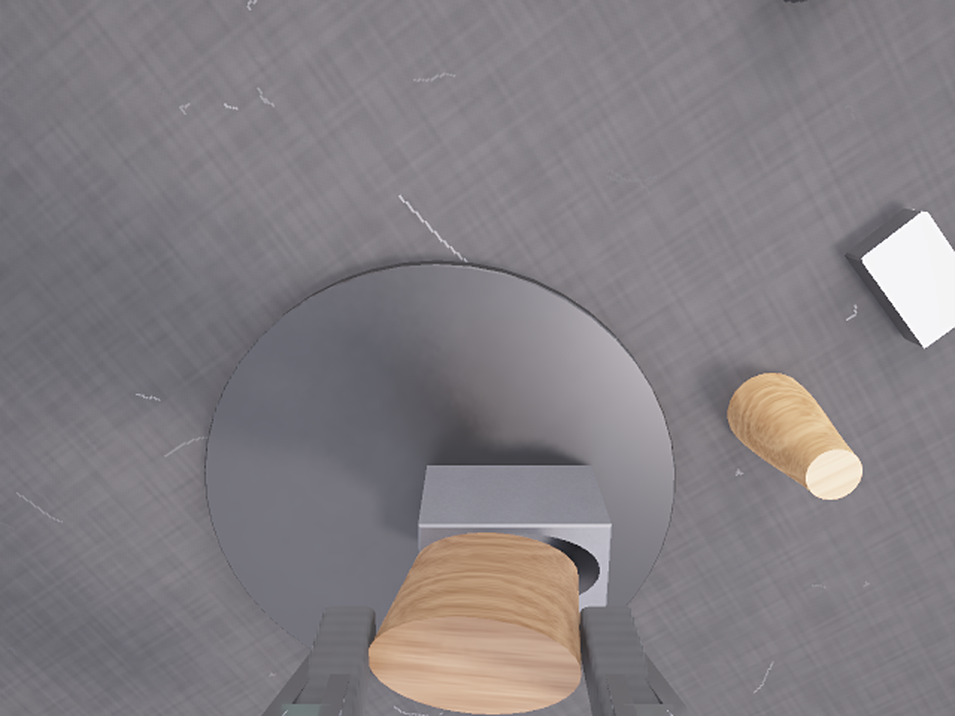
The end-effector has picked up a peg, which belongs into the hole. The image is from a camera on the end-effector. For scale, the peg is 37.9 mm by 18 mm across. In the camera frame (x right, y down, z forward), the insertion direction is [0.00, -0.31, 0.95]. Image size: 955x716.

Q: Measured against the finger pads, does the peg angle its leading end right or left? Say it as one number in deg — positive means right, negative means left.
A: 7

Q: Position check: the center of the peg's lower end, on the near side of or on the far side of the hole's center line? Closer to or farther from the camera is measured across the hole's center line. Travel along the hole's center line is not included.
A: Near side

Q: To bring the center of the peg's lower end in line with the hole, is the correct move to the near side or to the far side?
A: Far side

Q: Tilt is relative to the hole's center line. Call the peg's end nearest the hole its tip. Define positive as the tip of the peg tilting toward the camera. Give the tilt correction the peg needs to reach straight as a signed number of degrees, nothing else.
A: 11

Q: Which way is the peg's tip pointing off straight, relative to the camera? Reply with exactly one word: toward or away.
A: away

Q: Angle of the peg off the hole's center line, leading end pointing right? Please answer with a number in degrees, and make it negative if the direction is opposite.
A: 7

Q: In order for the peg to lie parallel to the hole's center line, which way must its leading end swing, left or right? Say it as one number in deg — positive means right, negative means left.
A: -7

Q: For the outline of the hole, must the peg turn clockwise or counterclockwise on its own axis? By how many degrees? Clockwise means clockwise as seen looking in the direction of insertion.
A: 0°
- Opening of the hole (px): [514, 571]
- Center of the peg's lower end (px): [495, 570]
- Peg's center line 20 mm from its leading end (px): [485, 611]
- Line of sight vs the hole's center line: 35°
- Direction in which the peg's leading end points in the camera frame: [0.13, -0.12, 0.98]
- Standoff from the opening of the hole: 3.1 mm
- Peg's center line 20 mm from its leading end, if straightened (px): [497, 628]
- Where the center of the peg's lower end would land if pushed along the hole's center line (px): [494, 562]
